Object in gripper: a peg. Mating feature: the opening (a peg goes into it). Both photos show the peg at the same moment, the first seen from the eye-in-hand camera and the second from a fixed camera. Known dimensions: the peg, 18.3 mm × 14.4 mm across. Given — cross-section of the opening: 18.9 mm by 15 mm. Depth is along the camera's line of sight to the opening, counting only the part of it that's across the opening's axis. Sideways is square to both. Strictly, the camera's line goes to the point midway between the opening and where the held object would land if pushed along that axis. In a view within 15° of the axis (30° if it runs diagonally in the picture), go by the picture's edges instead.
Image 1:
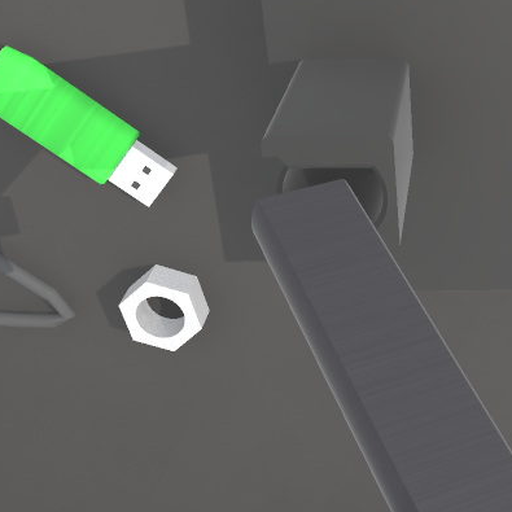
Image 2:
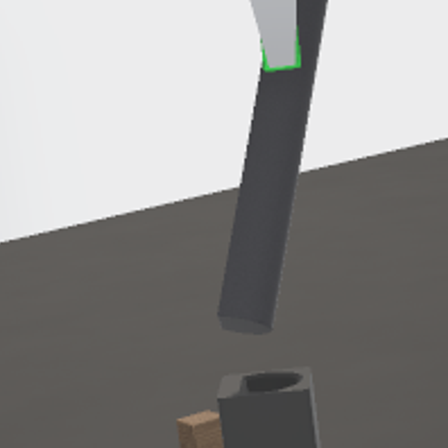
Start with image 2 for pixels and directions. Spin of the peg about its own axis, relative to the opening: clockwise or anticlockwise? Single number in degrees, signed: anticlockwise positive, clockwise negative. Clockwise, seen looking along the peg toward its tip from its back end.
0

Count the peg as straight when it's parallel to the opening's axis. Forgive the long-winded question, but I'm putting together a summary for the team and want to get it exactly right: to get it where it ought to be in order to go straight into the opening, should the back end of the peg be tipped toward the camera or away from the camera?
Toward

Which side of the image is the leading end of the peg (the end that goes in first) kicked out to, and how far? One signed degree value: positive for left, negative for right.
17°

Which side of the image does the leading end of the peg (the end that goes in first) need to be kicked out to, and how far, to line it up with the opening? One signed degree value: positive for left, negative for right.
-17°

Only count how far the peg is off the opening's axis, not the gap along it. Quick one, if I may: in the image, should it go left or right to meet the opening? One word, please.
right

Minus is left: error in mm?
-5.0 mm

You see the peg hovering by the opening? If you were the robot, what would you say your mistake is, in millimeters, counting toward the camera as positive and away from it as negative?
+2.2 mm

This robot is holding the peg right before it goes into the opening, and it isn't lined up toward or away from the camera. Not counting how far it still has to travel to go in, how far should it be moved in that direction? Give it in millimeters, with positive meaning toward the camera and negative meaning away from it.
-2.2 mm
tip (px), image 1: [302, 211]
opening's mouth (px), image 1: [332, 197]
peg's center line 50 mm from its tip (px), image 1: [416, 416]
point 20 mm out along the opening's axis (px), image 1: [318, 244]
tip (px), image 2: [238, 325]
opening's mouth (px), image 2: [264, 382]
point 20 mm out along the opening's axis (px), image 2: [255, 309]
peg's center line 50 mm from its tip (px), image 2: [269, 147]
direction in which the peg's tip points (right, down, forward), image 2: [-0.18, 0.96, -0.22]
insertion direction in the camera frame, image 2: [0.14, 0.97, 0.18]
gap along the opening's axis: 16.7 mm
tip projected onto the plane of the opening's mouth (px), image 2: [246, 386]
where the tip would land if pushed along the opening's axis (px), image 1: [315, 173]
